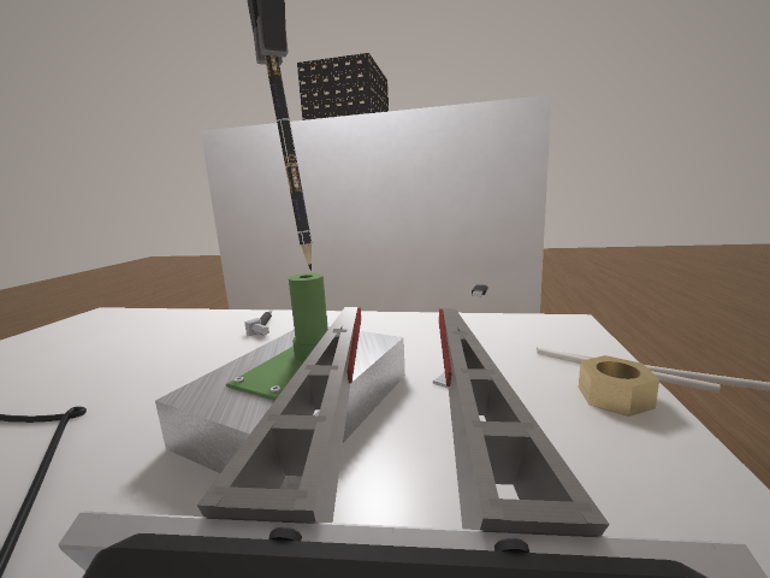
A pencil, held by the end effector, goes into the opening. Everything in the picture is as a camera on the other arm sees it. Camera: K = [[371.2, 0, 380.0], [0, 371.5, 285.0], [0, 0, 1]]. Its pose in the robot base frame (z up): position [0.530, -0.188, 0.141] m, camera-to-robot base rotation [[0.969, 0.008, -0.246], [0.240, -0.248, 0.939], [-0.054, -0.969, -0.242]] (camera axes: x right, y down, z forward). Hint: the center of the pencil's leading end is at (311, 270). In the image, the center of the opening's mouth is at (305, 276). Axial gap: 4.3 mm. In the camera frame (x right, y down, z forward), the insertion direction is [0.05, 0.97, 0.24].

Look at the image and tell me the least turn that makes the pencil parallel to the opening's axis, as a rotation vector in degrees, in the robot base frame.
[3, 7, 0]
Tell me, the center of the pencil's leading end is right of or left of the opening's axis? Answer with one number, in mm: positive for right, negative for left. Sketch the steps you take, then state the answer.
Leading end at (311, 270), opening at (305, 276)
Gap along the axis ≈ 4.3 mm
Pushed straight in, it lands at (311, 277)
Its miss has a component of 5.8 px right
Scale that way ≈ 1.55 px/mm
Offset = 5.8 / 1.55 = 3.7 mm
Answer: 3.7
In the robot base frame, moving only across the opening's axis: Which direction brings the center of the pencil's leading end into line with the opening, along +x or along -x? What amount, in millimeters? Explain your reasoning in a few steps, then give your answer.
Move right ≈ -3.7 mm, along [0.90, 0.43, 0.00]
Move farther from the camera ≈ 3.0 mm, along [-0.43, 0.90, 0.00]
x: -3.7 × 0.9 + 3.0 × -0.43 = -4.6 mm
Answer: -x, 4.6 mm
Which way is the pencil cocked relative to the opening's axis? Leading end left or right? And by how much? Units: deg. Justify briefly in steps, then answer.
Leading end at (311, 270)
50 mm back along its center line: (296, 192)
If it were straight, that would be at (303, 191)
The difference has a component of 6.5 px left
At about 1.63 px/mm, that's 6.5 / 1.63 = 4.0 mm
Its upper end leans asin(4.0 / 50) = 5° that way, so its leading end points right
Answer: Right, 5 degrees
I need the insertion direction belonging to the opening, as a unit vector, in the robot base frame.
[0.00, 0.00, -1.00]
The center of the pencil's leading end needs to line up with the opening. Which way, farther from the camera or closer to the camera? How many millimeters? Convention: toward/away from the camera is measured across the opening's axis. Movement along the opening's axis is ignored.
Unclear from this view: probably between 9.0 mm closer and 7.0 mm farther. I'd look again from closer, or from another side.
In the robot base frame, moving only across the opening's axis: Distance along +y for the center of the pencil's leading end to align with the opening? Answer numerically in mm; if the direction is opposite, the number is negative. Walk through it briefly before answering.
Move right ≈ -3.7 mm, along [0.90, 0.43, 0.00]
Move farther from the camera ≈ 3.0 mm, along [-0.43, 0.90, 0.00]
y: -3.7 × 0.43 + 3.0 × 0.9 = 1.1 mm
Answer: 1.1
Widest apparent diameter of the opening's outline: 14 px
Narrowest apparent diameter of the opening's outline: 3 px
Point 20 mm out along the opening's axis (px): (302, 246)
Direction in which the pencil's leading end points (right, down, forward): [0.15, 0.97, 0.16]
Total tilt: 7 degrees
